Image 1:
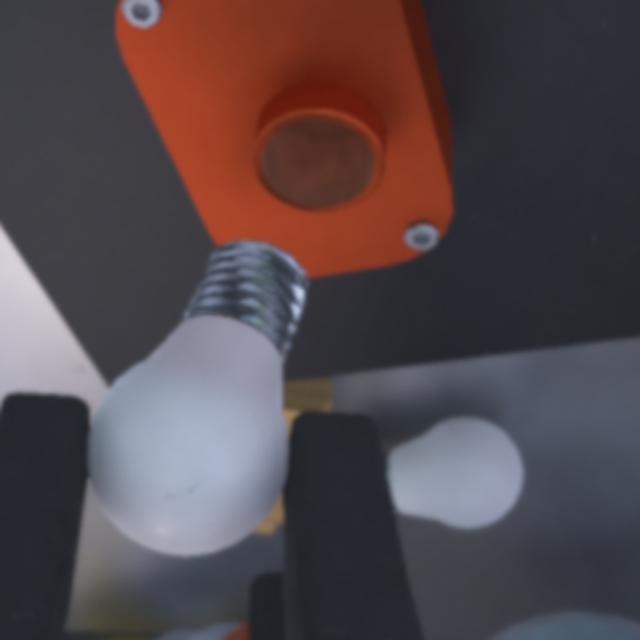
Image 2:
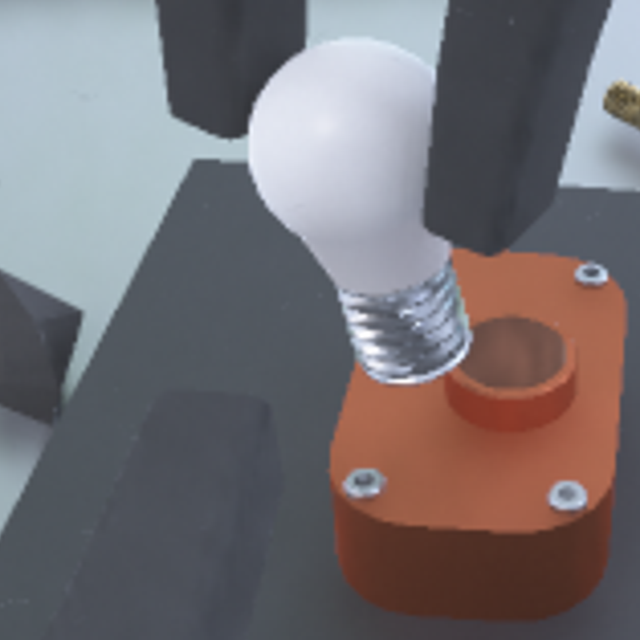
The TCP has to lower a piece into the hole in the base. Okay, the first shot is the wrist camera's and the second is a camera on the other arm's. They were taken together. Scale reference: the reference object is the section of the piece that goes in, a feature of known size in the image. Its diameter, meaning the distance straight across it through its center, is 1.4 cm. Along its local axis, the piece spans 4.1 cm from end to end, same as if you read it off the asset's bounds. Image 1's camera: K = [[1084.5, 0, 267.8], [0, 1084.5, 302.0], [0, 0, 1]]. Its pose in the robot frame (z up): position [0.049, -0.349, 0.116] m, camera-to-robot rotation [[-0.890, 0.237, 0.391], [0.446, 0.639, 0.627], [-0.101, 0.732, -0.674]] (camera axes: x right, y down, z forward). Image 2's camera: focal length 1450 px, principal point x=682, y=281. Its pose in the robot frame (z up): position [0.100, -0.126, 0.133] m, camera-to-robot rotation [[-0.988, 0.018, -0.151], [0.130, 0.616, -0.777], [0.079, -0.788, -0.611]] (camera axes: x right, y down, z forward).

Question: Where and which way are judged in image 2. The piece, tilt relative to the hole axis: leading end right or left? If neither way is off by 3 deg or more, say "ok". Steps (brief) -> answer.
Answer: Leading end at x=416, y=351
30 mm back along its center line: x=357, y=139
If it were straight, that would be at x=407, y=142
The difference has a component of 50.8 px left
At about 9.37 px/mm, that's 50.8 / 9.37 = 5.4 mm
Its tail end leans asin(5.4 / 30) = 10° that way, so its leading end points right
So: right
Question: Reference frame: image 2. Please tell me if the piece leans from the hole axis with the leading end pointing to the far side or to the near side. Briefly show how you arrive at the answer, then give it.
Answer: If it were straight, the piece would be seen about 49° from end-on
It's seen about 53° from end-on
Its tail end leans 53 - 49 = 4° to the far side, so its leading end points to the near side
So: near side
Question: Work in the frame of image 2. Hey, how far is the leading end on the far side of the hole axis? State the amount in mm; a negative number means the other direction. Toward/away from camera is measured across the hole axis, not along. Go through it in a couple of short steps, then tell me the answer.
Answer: Image 2: leading end at x=416, y=351, hole at x=511, y=352
Image 1: leading end at x=260, y=273, hole at x=317, y=165
Let g be the gap along the axis, d the offset away from image 2's camera, and s the offset to the right in image 2
s ≈ -11.7 mm
In image 2 it looks 0.0 mm out along the axis: 0.76 g + 0.65 d + 0.03 s = 0.0
In image 1 it looks 15.0 mm out along the axis: 0.64 g - 0.67 d - 0.37 s = 15.0
Solving: g = 7.8 mm, d = -8.5 mm
So: -8.5
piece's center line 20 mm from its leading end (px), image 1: x=212, y=391
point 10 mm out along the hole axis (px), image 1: x=312, y=217
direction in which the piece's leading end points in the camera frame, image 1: [0.28, -0.73, 0.62]
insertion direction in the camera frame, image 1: [0.10, -0.73, 0.67]
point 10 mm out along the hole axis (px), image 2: x=511, y=291
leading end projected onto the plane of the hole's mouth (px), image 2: x=418, y=398
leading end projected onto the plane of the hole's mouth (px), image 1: x=266, y=233
